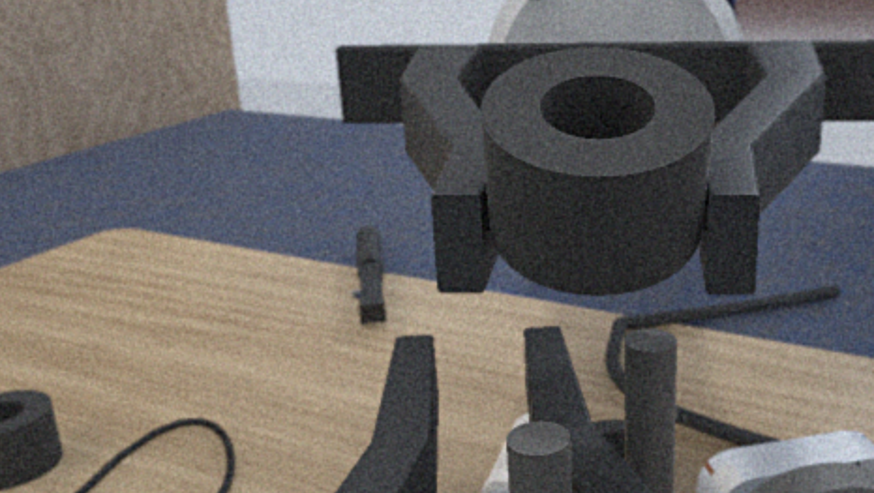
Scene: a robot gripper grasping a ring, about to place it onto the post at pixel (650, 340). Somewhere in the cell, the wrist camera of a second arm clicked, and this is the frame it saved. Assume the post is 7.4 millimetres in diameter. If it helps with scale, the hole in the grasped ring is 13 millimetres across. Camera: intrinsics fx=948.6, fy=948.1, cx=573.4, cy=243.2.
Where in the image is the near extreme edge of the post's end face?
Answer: (651, 351)
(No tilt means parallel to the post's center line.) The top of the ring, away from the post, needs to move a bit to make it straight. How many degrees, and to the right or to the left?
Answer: 2° to the left
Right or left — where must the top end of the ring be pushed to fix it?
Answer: It must be pushed to the left.
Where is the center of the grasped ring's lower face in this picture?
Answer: (595, 223)
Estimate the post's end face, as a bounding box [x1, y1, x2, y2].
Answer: [624, 328, 677, 351]
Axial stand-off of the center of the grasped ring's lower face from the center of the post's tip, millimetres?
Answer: 20.0 mm
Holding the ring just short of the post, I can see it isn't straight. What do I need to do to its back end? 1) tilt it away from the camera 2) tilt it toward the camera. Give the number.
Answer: 1
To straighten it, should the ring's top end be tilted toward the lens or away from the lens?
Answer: Away from the lens, 21 degrees.
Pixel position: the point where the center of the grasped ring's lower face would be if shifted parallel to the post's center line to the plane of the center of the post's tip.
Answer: (597, 367)
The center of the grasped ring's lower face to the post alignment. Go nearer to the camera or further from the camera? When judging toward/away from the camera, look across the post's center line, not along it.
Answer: further
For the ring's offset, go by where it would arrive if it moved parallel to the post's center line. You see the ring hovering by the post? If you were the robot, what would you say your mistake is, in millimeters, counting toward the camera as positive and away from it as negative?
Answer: +8.3 mm
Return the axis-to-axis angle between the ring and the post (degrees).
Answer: 21
